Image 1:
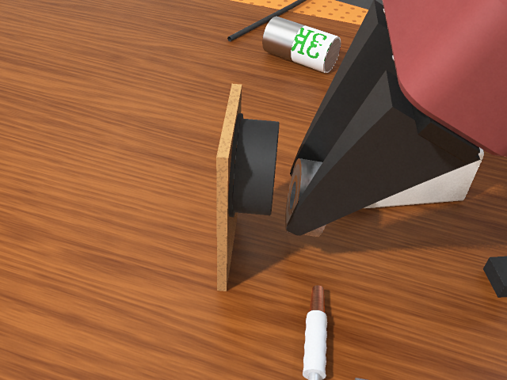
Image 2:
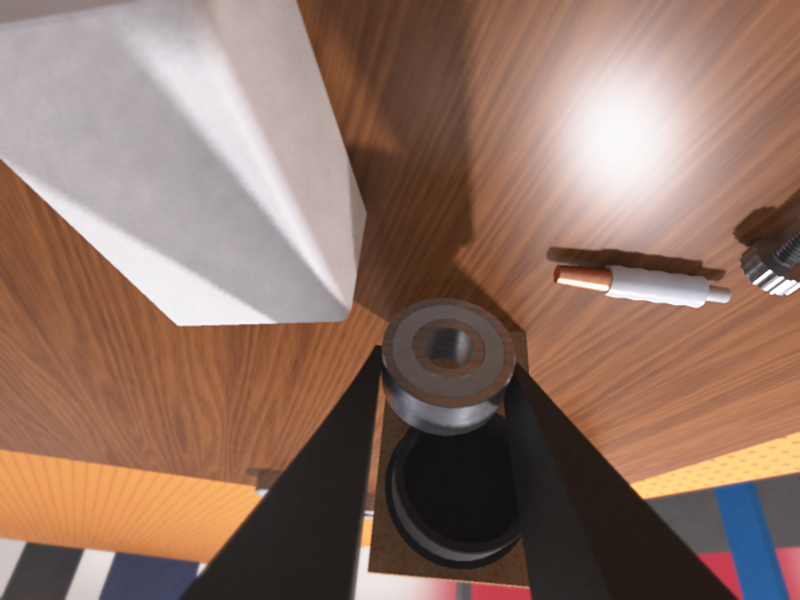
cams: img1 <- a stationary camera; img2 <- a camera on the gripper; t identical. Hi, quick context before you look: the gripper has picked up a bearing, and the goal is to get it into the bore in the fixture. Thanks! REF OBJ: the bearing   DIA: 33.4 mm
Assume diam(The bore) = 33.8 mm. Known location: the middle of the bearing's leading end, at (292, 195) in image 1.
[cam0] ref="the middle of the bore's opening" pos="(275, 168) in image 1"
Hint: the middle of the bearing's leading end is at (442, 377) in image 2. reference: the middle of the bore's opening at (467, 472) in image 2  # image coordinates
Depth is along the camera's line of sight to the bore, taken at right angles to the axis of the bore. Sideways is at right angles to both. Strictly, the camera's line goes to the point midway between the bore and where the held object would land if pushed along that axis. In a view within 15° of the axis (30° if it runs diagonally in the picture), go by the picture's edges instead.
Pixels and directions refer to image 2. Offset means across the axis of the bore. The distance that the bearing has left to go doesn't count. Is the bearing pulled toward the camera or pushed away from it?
pushed
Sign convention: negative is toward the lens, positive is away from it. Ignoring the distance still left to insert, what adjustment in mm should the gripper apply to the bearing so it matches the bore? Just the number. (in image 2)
-17.3
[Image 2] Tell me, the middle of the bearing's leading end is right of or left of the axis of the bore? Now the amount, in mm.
left, 16.0 mm
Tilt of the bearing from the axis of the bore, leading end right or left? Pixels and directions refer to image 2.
right
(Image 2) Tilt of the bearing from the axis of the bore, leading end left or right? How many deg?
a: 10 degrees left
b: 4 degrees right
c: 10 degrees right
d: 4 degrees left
b
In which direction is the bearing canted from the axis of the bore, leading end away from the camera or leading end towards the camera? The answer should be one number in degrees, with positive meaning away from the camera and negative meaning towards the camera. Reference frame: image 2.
-6
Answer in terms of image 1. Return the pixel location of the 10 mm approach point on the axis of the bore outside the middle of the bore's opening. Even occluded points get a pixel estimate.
(299, 171)
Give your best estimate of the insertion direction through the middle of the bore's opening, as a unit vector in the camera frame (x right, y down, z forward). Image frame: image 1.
[-1.00, -0.09, 0.03]
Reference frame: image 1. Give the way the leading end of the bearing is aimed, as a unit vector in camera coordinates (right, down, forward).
[-0.98, -0.16, -0.08]
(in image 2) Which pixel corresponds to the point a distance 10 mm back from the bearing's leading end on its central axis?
(446, 356)
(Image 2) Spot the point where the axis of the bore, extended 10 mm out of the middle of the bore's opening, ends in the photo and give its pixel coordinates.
(474, 461)
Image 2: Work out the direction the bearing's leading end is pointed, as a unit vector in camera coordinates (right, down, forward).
[-0.04, 0.65, 0.76]
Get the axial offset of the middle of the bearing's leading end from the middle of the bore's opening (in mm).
9.0 mm
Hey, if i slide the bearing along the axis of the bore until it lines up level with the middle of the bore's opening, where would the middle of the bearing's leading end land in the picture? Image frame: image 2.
(438, 390)
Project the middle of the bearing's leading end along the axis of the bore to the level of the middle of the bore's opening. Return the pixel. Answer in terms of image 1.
(272, 193)
